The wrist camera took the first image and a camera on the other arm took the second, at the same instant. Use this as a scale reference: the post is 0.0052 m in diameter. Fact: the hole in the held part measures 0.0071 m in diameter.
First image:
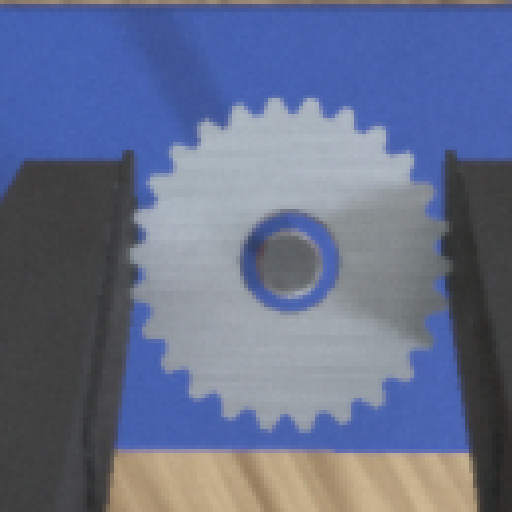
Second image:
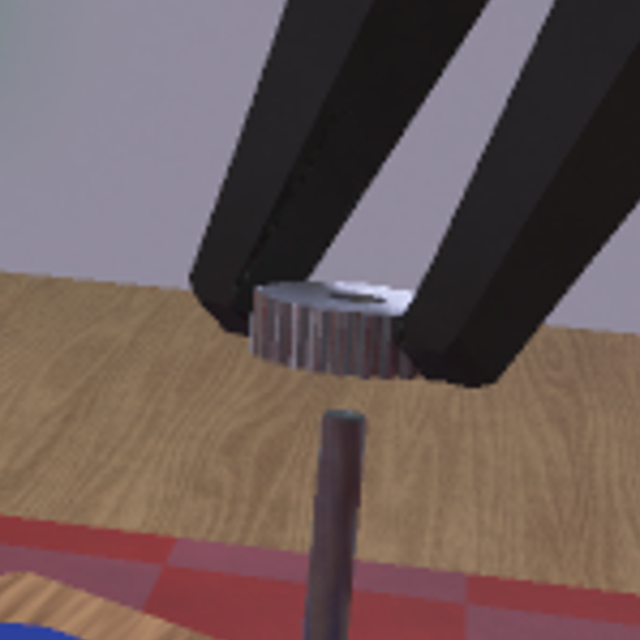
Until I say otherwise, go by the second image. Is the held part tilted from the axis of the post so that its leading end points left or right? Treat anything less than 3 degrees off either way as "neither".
neither
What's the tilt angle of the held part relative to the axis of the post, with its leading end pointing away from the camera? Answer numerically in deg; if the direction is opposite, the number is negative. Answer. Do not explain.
0
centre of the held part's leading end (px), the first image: [289, 262]
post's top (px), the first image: [289, 263]
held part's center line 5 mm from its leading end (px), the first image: [289, 261]
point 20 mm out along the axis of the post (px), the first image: [289, 258]
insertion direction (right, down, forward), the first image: [0.04, 0.27, 0.96]
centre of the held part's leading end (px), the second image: [349, 359]
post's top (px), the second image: [344, 413]
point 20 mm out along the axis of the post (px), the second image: [359, 242]
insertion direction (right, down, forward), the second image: [-0.06, 0.99, 0.12]
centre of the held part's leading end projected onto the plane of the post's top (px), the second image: [344, 413]
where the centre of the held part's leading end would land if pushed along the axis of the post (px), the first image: [289, 263]
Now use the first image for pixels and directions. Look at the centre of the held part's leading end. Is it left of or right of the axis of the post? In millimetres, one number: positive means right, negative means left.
0.0
